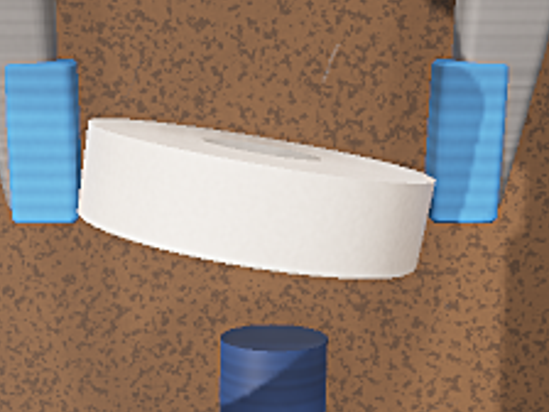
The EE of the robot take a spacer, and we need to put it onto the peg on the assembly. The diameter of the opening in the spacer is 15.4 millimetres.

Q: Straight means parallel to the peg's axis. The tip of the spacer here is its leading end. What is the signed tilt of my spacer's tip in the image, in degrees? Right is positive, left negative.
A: -9°
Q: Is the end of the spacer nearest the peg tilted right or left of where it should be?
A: left
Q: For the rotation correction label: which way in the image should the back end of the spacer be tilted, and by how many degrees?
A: Left, 9°
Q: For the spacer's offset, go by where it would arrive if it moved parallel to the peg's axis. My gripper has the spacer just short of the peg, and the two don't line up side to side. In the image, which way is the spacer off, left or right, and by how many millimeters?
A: Left, 3.8 mm
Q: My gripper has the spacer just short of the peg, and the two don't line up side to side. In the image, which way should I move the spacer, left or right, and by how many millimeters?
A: Right, 3.8 mm
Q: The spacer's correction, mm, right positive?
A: 3.8 mm
